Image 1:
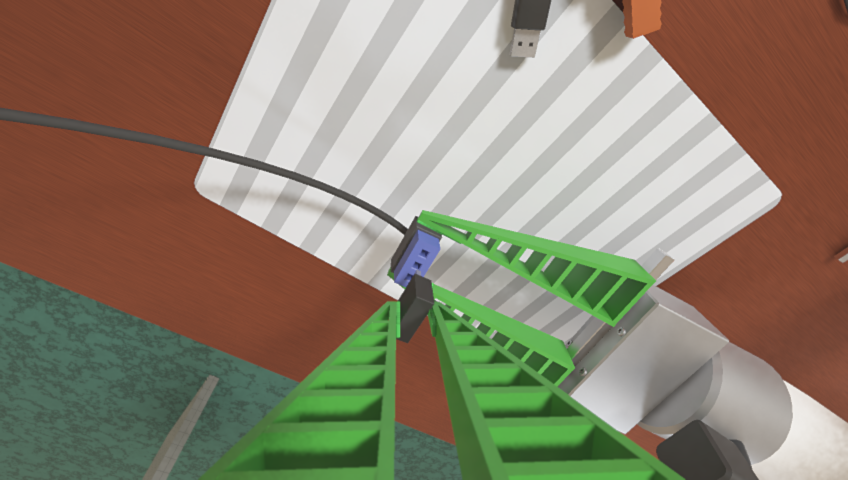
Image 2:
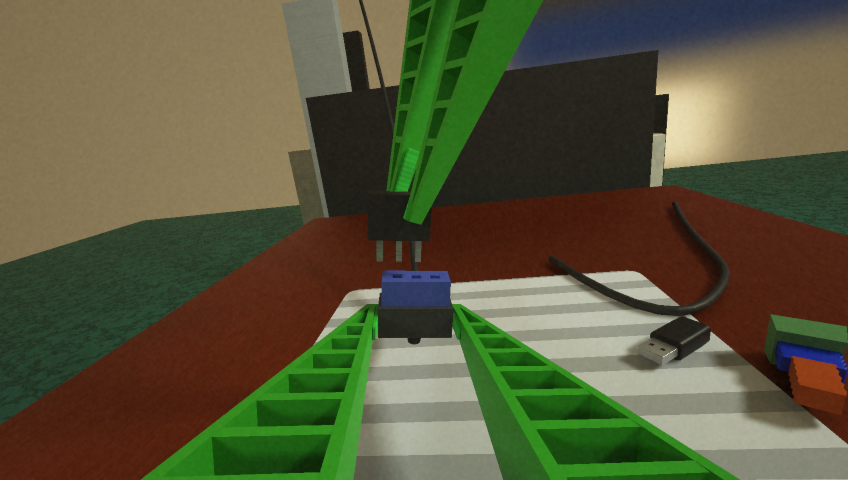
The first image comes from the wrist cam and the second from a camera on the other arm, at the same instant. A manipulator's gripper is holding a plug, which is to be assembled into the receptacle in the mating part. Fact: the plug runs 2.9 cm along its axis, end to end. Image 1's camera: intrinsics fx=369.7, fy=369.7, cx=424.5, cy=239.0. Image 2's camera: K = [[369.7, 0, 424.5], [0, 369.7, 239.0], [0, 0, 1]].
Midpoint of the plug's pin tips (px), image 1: (410, 284)
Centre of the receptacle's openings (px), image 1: (416, 266)
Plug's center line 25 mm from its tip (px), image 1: (411, 315)
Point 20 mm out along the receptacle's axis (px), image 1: (418, 288)
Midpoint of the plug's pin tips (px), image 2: (398, 260)
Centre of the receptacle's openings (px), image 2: (415, 276)
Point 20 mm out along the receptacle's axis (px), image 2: (417, 231)
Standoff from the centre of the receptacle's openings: 7 mm
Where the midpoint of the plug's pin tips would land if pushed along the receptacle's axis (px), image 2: (398, 275)
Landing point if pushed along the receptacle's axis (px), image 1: (409, 276)
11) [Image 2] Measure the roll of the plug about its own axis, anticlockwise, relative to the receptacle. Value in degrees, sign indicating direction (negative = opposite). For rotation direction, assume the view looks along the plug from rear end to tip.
-1
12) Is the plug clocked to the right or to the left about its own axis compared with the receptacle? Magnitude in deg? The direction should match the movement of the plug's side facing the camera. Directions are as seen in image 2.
Left, 1°
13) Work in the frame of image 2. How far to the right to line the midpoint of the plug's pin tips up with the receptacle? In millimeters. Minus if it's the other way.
+7
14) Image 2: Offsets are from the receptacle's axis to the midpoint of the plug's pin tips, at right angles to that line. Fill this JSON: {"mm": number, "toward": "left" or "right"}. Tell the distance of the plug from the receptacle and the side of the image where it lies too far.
{"mm": 7, "toward": "left"}
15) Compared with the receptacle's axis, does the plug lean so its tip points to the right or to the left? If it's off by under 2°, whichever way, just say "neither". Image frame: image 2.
neither
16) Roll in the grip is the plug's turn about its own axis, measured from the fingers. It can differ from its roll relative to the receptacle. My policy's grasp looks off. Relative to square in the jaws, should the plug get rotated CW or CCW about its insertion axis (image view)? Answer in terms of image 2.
CCW
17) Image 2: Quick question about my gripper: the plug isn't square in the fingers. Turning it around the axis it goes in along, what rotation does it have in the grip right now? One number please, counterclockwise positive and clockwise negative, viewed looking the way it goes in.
-26°
